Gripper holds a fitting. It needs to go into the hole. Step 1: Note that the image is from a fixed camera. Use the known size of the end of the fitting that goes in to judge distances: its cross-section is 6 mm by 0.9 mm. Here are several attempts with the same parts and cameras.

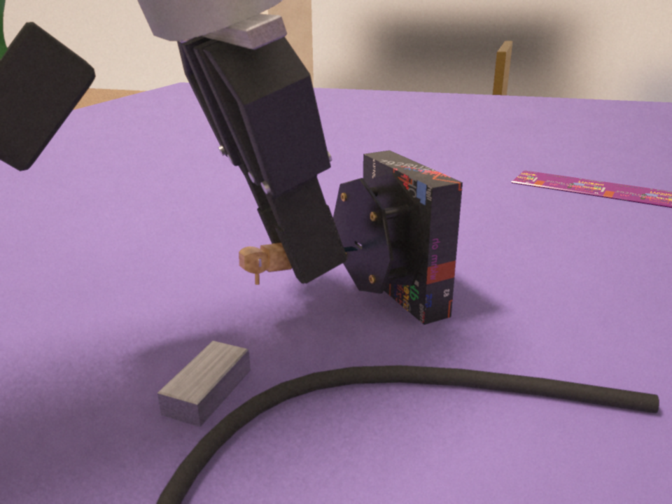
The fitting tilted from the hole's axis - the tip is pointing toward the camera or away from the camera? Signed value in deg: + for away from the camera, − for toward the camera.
2
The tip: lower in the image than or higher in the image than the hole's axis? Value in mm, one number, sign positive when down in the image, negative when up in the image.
1.4
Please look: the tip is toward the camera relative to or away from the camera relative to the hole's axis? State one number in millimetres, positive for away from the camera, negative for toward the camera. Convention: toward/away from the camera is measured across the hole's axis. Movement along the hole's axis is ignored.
0.8

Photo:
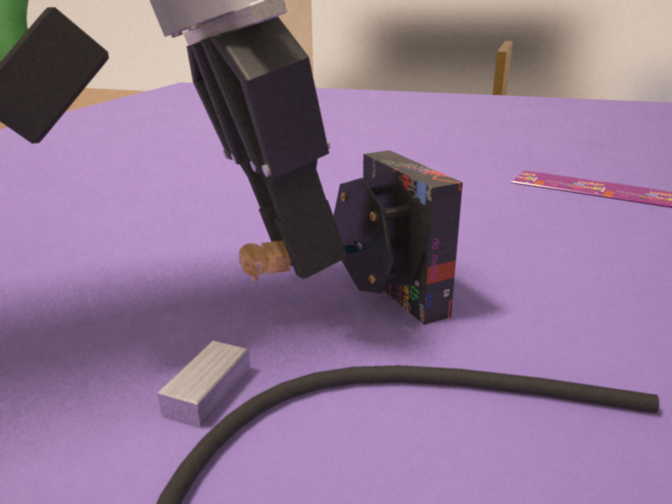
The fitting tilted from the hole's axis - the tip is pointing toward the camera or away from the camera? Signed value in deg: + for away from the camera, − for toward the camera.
-1
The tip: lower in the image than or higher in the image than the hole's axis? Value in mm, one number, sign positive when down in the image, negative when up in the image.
1.4
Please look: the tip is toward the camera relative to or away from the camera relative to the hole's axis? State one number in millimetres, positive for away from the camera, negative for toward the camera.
3.0
